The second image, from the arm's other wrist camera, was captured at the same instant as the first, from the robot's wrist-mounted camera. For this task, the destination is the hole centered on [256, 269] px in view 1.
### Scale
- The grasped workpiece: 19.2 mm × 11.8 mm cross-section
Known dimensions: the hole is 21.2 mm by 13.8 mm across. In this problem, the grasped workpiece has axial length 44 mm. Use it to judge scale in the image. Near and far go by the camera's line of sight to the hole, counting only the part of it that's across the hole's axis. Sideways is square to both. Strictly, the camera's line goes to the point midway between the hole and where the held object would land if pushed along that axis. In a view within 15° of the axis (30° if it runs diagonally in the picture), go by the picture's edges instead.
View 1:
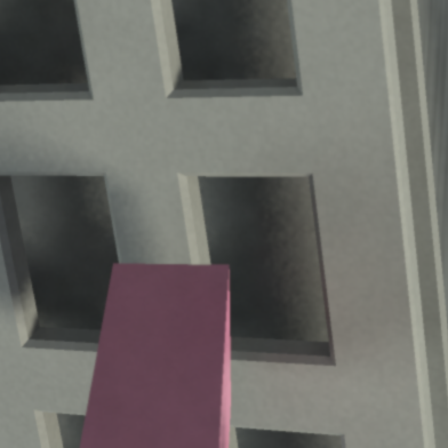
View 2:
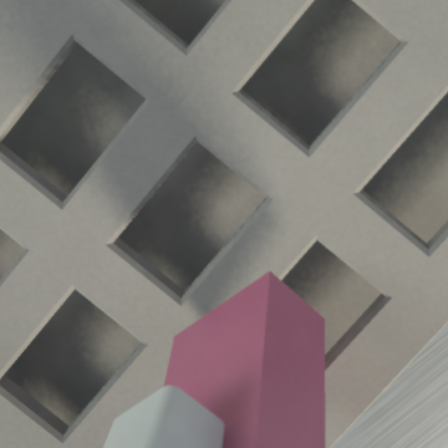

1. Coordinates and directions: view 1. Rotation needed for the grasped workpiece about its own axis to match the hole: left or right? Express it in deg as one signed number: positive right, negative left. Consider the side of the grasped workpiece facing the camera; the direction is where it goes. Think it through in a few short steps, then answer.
Across its tip, its midline runs from (128, 327) to (221, 329)
Matched to the hole, that would run from (129, 333) to (220, 323)
So it's rolled about 10° right
Answer: -10

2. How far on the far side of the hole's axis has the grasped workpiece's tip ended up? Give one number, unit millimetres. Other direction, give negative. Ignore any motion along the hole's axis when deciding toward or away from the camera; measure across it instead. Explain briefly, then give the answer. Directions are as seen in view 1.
View 1: tip at (174, 328), hole at (256, 269)
View 2: tip at (249, 323), hole at (306, 319)
Let g be the gap along the axis, d the offset away from view 1's camera, and s the offset to the right in view 1
s ≈ -3.7 mm
In view 1 it looks 9.9 mm out along the axis: 0.55 g + 0.84 d + 0.02 s = 9.9
In view 2 it looks -8.3 mm across the axis (right is positive): -0.94 d + 0.34 s = -8.3
Solving: g = 6.7 mm, d = 7.5 mm
Answer: 7.5

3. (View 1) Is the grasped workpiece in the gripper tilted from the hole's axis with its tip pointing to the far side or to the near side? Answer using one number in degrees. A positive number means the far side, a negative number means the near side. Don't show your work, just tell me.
-2

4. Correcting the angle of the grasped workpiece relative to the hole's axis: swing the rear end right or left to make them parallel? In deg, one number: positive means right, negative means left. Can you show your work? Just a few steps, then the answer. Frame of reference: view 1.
Tip at (174, 328)
10 mm back along its center line: (167, 400)
If it were straight, that would be at (138, 380)
The difference has a component of 35.2 px right
At about 10.2 px/mm, that's 35.2 / 10.2 = 3.5 mm
Its rear end leans asin(3.5 / 10) = 20° that way, so its tip points left
Answer: -20
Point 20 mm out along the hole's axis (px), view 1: (192, 370)
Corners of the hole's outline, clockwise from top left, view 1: (184, 178), (306, 179), (328, 359), (210, 353)
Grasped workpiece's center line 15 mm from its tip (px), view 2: (240, 403)
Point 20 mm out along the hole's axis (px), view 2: (298, 380)
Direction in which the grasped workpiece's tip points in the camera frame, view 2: [0.02, -0.49, 0.87]
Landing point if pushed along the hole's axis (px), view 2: (254, 305)
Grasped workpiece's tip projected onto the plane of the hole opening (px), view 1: (196, 297)
